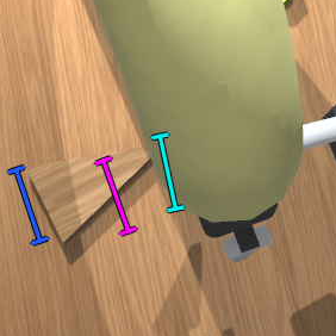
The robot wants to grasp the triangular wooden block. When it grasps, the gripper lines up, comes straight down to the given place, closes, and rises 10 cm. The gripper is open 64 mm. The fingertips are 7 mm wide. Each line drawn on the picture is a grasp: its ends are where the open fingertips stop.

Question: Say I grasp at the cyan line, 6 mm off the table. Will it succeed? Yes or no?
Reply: Yes
